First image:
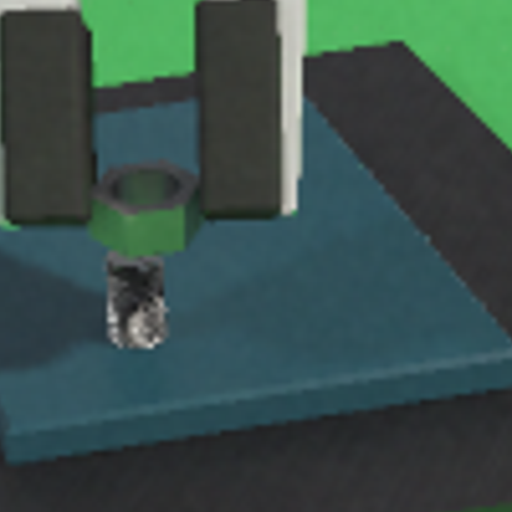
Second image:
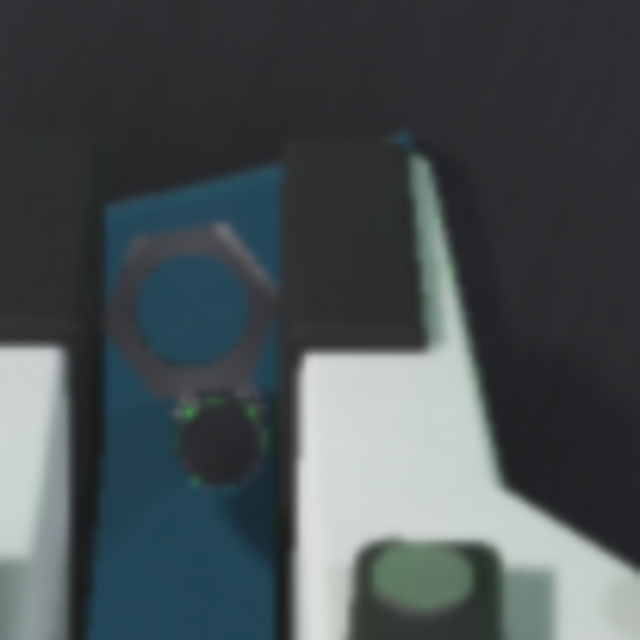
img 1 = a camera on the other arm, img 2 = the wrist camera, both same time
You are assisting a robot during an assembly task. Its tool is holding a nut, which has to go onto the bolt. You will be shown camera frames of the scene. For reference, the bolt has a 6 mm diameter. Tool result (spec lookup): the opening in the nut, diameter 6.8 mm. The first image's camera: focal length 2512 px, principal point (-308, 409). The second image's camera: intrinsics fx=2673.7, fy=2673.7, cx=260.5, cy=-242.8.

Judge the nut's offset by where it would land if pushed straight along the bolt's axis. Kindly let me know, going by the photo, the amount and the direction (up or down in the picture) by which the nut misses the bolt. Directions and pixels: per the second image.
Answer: Up, 9.5 mm

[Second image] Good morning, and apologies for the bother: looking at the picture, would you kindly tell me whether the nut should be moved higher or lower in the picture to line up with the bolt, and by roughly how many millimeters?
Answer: Lower, by 9.5 mm

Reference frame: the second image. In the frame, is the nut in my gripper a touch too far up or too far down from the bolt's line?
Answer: up

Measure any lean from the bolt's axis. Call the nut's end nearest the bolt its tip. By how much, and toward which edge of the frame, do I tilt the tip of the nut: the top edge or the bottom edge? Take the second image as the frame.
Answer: 6.1° toward the top edge

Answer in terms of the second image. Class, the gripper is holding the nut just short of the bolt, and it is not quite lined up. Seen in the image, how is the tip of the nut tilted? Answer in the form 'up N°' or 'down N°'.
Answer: down 6.1°

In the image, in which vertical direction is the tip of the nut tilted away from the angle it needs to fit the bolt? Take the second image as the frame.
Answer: Down

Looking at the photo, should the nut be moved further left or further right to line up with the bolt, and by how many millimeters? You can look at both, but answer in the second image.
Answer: Further right, 1.7 mm

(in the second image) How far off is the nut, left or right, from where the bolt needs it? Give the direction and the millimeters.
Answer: 1.7 mm left

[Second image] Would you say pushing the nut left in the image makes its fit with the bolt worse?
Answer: Yes
